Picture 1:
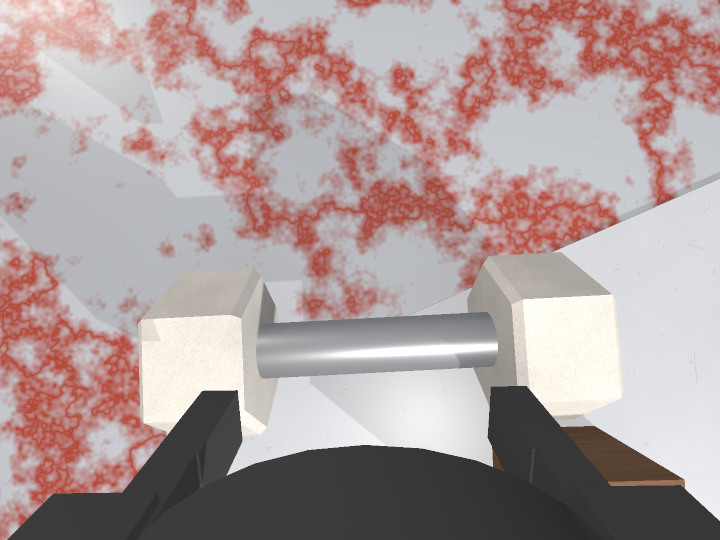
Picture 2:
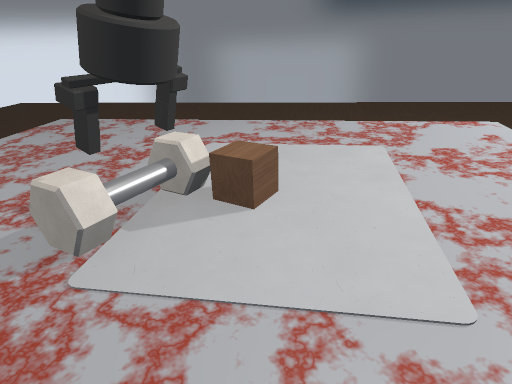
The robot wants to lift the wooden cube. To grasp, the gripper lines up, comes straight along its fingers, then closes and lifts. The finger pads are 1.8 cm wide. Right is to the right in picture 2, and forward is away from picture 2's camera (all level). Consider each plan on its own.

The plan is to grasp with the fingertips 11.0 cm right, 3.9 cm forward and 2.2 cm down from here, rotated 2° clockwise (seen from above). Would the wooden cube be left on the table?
Yes.

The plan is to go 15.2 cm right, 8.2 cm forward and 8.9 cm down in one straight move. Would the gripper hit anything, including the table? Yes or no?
Yes

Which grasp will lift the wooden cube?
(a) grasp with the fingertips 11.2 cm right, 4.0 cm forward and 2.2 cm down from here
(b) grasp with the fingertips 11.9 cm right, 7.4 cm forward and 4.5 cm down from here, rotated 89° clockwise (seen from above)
(b)

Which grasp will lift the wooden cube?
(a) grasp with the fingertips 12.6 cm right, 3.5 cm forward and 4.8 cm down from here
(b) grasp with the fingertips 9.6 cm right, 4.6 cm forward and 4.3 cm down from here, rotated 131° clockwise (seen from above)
(a)
